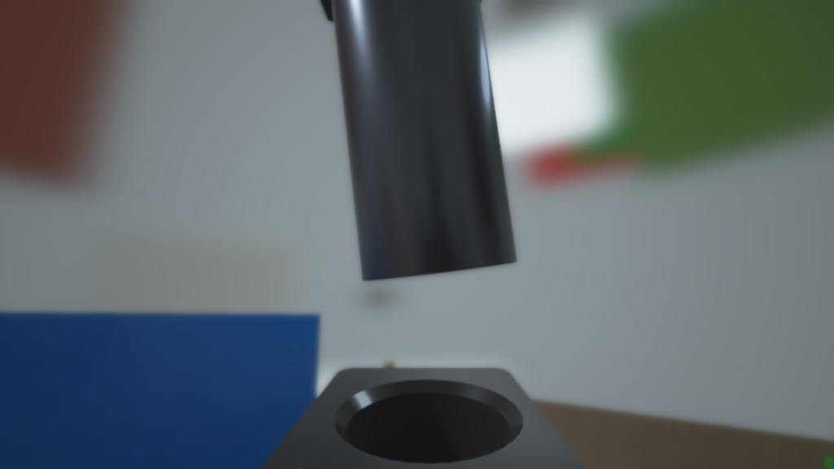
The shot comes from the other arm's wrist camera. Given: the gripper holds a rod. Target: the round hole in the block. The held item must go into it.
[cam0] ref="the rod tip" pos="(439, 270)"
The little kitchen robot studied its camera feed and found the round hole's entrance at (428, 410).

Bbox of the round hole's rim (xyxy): [347, 382, 509, 454]
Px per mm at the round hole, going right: 5.9
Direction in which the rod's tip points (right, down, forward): [0.12, 0.99, -0.07]
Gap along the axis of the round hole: 24 mm
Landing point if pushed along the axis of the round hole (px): (439, 412)
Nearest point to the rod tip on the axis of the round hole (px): (428, 270)
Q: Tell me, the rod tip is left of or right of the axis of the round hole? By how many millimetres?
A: 2 mm right
